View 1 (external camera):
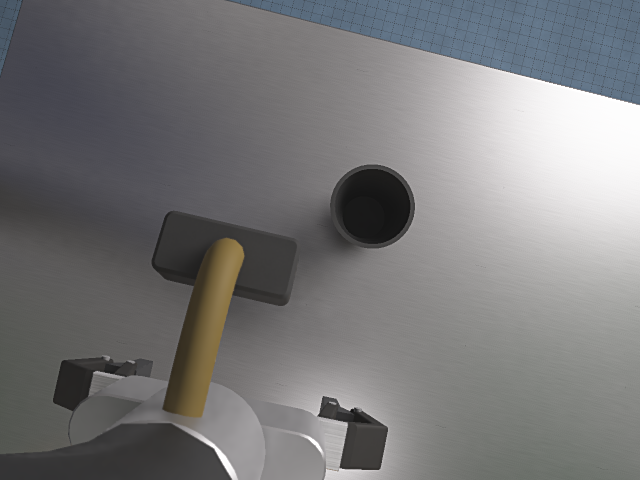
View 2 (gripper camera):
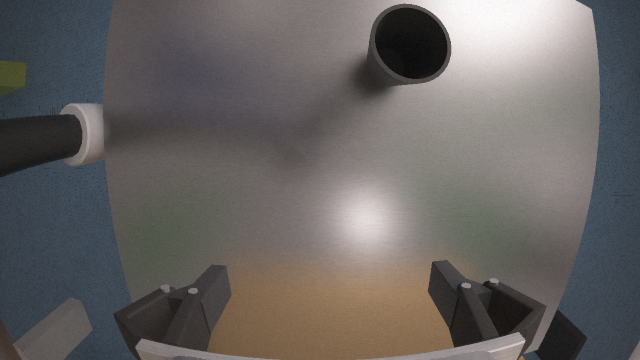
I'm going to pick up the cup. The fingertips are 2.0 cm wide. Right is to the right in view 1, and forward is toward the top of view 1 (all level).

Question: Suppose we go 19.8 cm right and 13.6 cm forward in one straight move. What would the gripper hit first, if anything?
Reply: Nothing
